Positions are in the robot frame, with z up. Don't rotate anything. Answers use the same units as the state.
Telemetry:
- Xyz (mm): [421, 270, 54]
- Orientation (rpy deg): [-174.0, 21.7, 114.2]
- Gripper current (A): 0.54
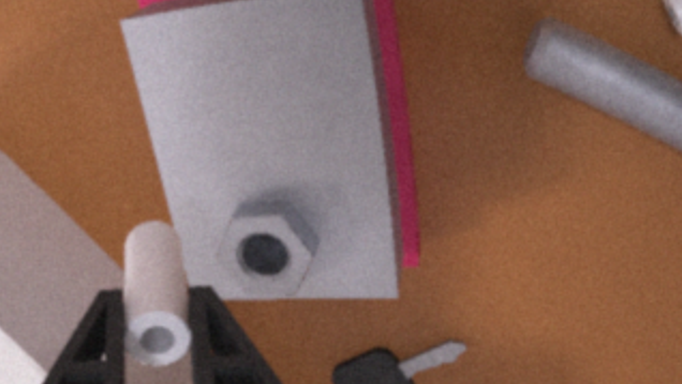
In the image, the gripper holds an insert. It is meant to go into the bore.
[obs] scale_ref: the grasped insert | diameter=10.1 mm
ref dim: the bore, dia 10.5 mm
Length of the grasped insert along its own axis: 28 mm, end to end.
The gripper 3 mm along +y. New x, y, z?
[421, 273, 54]
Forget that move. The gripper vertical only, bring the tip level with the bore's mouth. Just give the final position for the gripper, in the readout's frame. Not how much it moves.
[421, 270, 26]
